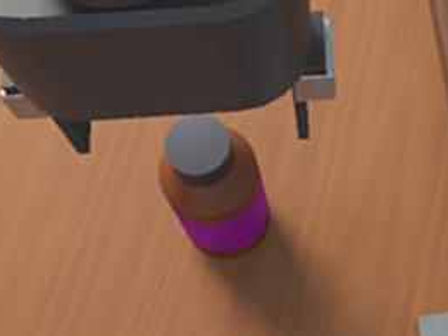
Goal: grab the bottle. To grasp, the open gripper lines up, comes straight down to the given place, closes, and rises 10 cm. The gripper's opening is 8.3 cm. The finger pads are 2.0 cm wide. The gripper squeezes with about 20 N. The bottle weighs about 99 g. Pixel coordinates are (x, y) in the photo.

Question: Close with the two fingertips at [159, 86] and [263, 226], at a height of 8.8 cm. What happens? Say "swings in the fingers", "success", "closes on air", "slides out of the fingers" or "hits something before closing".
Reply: success
